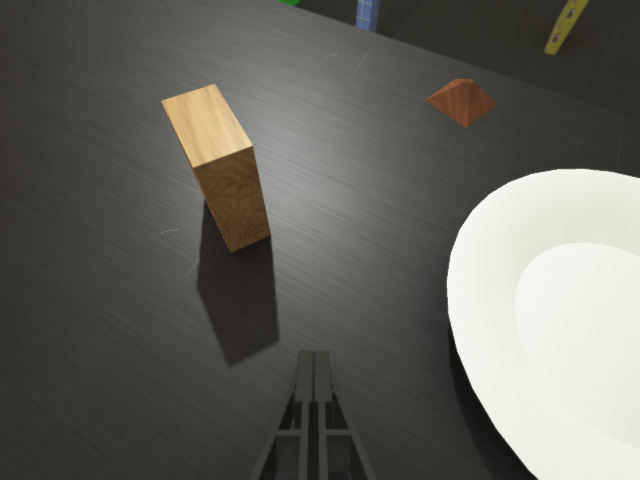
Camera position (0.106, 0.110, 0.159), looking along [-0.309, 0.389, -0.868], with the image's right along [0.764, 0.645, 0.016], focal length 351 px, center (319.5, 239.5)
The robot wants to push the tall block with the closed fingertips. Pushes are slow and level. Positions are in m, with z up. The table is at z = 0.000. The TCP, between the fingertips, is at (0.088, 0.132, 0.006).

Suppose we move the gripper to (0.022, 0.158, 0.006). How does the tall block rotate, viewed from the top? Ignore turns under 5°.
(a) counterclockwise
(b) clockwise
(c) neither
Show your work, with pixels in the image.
The push goes from (313, 362) to (248, 232).
In the image, it goes mostly up.
The center of mass is at (223, 177). Projected to the push's height, it's at (234, 209).
The push's line passes through the center of mass.
Pushing up, through the center of mass, slides it with almost no turn.
Answer: c
